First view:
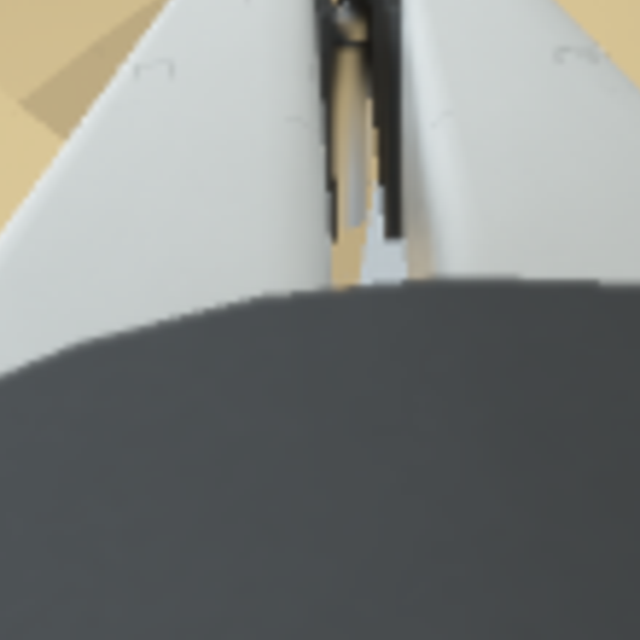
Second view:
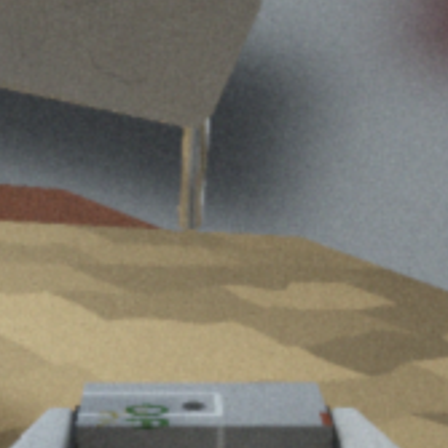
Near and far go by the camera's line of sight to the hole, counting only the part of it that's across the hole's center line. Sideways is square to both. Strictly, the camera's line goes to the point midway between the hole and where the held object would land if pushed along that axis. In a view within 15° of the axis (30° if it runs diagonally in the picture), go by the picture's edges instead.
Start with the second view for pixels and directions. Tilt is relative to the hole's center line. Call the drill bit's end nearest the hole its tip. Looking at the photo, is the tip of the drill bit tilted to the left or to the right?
To the left.
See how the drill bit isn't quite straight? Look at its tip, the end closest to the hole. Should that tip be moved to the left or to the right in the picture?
Right
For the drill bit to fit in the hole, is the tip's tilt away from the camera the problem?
Yes
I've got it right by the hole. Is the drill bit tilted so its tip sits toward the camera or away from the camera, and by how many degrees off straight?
Tip away from the camera, 16°
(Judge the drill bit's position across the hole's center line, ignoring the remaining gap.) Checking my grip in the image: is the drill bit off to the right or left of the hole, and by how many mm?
Left, 0.9 mm
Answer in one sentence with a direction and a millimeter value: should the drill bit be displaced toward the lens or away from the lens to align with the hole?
It should be displaced 2.4 mm toward the lens.
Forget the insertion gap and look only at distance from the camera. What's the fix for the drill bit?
Move it toward the camera.
